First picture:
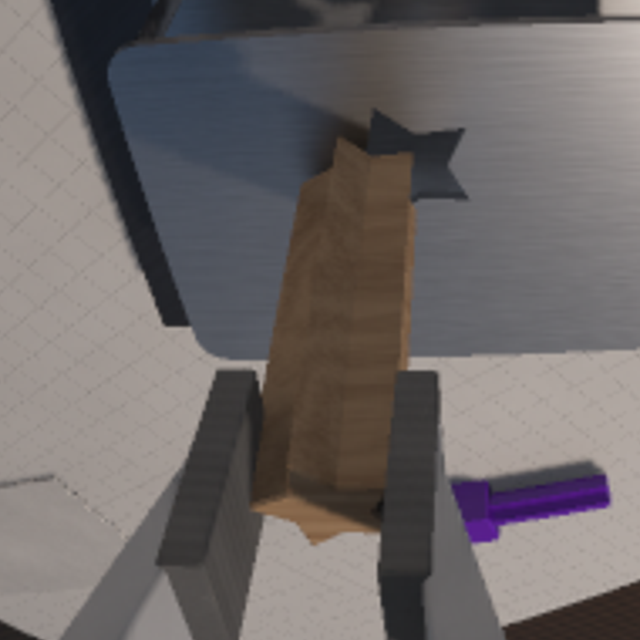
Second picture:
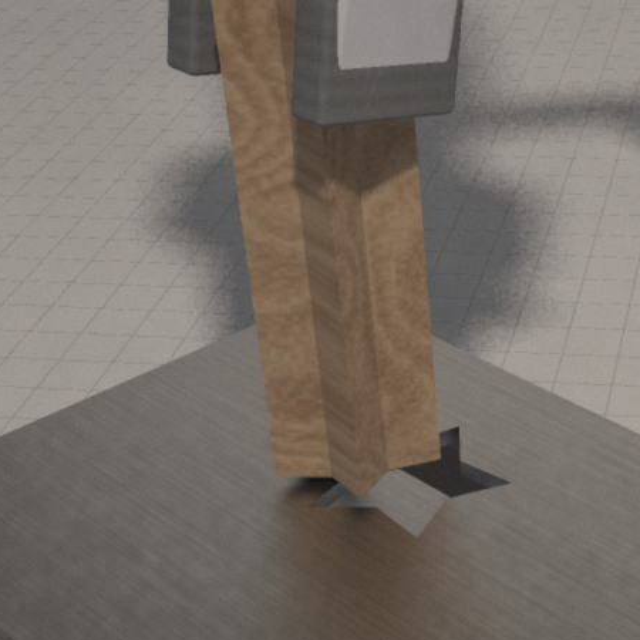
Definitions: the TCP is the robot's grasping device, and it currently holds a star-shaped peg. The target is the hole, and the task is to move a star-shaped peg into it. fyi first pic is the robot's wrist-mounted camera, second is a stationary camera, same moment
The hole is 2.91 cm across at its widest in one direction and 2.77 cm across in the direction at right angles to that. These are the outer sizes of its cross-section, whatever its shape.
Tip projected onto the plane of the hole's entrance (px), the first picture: (364, 177)
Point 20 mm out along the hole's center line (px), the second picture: (396, 356)
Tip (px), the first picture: (363, 181)

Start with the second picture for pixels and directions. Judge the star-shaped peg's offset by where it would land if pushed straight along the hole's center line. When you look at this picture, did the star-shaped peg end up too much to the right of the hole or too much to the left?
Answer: left

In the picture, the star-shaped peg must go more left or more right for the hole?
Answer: More right
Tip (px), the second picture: (358, 455)
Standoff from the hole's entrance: 1.1 mm
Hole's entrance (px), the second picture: (407, 476)
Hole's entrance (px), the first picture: (404, 167)
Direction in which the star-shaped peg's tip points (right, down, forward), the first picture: [-0.01, -0.65, 0.76]
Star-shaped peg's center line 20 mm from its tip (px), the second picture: (345, 335)
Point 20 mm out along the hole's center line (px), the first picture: (399, 237)
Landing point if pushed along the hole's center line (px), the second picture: (359, 462)

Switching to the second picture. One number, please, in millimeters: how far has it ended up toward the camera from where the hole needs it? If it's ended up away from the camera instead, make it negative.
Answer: -5.2 mm
